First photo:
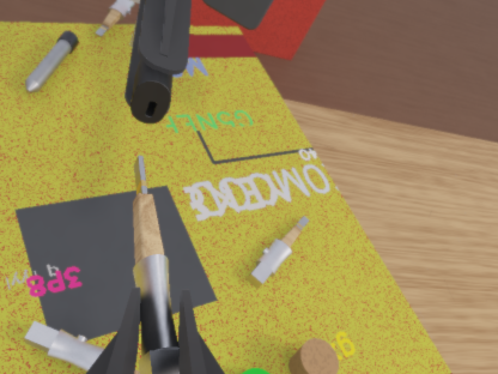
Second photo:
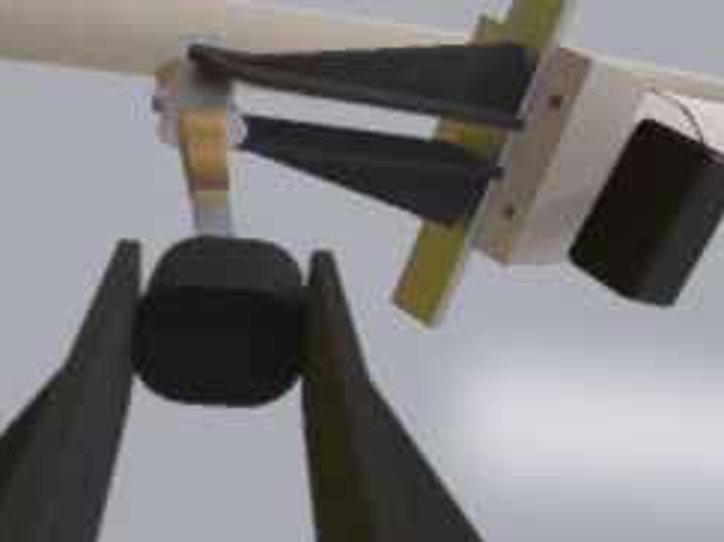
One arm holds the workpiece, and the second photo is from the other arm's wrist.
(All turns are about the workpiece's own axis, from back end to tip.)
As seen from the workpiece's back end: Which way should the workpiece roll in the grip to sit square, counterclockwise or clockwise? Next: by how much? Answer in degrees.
Counterclockwise, 18 degrees
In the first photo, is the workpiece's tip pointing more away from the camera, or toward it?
Away
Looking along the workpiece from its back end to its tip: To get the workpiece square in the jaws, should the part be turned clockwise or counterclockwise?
Counterclockwise
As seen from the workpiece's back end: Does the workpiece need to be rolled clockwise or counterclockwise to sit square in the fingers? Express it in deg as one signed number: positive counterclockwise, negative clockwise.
18
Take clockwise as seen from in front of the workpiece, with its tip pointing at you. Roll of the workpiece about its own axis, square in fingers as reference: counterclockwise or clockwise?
Counterclockwise
